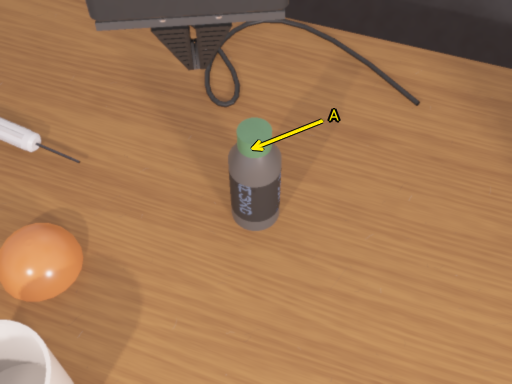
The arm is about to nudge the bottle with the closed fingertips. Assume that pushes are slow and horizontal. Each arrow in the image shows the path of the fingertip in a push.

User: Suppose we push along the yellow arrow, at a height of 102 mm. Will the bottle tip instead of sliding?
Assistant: Yes.
